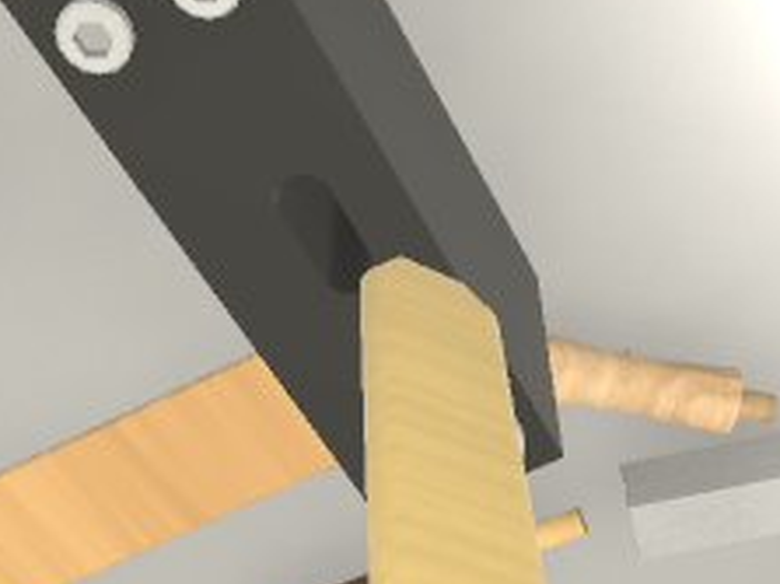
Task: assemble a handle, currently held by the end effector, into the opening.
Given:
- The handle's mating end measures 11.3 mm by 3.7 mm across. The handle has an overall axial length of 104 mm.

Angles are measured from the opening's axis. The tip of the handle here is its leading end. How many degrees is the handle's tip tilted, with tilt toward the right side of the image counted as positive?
-2°
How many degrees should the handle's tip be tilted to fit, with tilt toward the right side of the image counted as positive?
2°
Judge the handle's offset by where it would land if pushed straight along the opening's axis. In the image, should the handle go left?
Yes
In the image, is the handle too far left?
No
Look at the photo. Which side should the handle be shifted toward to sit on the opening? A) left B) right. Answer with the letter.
A
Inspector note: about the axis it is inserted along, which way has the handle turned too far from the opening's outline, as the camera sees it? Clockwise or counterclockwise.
counterclockwise
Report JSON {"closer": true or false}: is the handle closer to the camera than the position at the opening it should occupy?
{"closer": true}
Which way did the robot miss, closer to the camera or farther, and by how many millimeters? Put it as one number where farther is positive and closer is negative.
-6 mm
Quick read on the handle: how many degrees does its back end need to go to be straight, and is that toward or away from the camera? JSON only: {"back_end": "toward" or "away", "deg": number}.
{"back_end": "away", "deg": 2}
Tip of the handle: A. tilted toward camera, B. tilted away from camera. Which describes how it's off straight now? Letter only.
B
